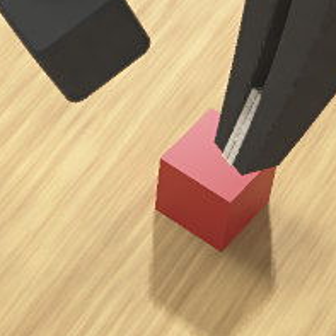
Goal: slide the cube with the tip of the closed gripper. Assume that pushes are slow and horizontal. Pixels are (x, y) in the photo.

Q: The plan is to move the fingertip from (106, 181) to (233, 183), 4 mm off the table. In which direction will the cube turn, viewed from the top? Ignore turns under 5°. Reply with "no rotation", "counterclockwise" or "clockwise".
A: clockwise
